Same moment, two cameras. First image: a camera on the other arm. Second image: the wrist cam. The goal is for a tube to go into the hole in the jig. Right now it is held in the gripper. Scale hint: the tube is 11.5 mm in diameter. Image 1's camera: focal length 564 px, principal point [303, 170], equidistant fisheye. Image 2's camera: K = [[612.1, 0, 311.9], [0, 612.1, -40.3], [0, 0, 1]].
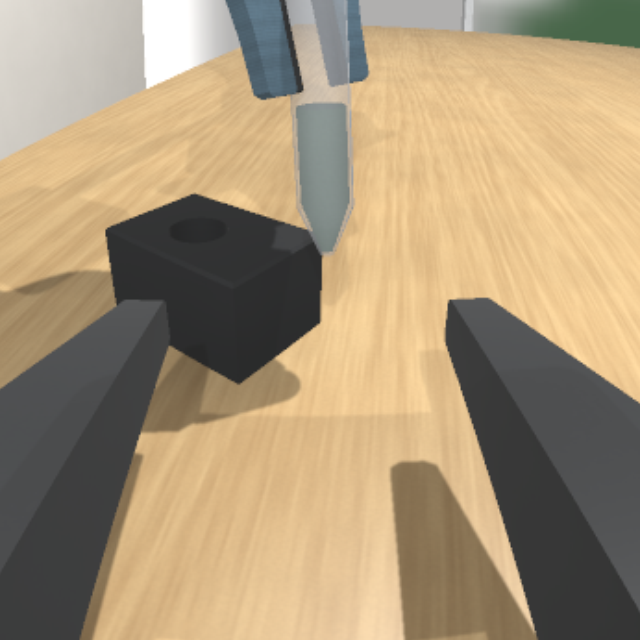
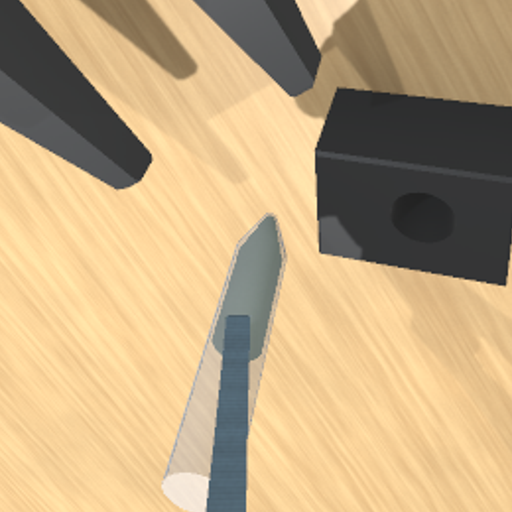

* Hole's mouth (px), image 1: [198, 229]
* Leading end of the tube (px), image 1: [327, 253]
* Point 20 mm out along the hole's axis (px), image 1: [193, 149]
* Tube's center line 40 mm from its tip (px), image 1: [318, 57]
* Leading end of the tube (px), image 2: [270, 216]
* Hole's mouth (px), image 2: [422, 218]
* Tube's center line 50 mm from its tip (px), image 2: [205, 462]
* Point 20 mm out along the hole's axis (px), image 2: [414, 296]
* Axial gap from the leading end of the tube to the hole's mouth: 3.1 mm
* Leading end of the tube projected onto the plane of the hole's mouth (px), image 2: [274, 207]
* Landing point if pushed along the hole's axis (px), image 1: [326, 266]
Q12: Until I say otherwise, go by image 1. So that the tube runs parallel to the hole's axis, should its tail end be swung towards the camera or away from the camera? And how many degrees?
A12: Towards, 5 degrees
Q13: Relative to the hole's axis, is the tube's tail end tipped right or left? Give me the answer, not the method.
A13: Left
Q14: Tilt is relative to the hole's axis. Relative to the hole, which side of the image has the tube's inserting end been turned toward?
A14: Right
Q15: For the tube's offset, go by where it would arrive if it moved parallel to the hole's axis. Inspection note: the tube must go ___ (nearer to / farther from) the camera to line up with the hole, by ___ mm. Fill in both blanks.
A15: Farther from, 19.9 mm
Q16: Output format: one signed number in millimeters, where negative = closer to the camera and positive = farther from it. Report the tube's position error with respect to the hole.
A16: -19.9
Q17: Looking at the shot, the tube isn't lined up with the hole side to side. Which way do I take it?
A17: Left
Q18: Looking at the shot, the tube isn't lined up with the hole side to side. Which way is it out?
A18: Right
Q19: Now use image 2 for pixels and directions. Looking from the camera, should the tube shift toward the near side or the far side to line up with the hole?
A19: Near side
